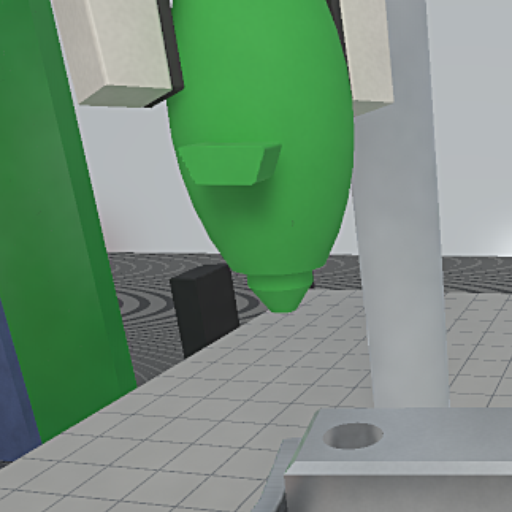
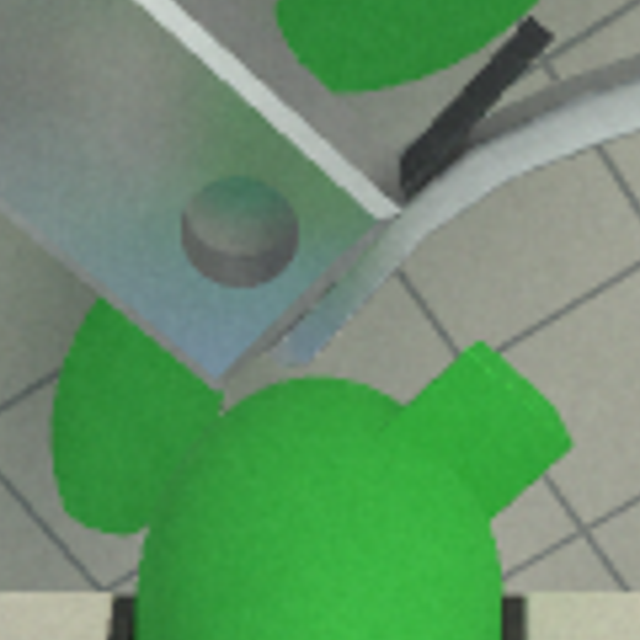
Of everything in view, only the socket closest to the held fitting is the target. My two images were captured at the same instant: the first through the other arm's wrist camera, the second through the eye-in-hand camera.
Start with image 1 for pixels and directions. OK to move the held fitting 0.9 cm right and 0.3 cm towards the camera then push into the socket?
Yes. It's already straight, so go ahead.
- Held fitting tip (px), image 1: [283, 309]
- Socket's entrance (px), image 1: [353, 435]
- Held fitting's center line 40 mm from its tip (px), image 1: [254, 33]
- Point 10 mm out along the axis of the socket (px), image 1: [349, 381]
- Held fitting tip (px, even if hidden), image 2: [319, 421]
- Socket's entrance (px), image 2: [239, 233]
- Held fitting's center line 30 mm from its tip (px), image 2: [320, 612]
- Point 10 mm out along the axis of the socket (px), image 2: [236, 279]
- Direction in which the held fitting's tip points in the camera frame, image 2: [-0.06, -0.54, 0.84]
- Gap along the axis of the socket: 2.2 cm
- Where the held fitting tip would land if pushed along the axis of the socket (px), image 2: [318, 309]
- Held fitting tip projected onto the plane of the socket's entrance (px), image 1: [296, 434]
